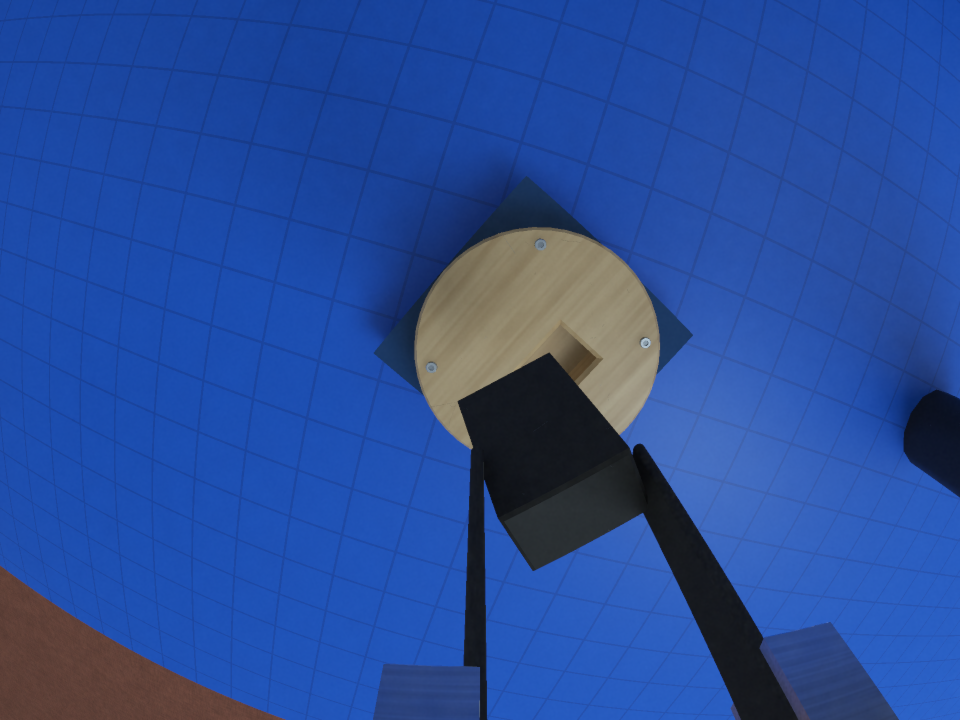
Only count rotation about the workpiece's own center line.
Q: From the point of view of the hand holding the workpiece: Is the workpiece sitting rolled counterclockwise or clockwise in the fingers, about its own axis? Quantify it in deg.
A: 26° counterclockwise
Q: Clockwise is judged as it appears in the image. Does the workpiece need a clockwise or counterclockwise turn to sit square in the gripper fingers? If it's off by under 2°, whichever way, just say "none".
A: clockwise
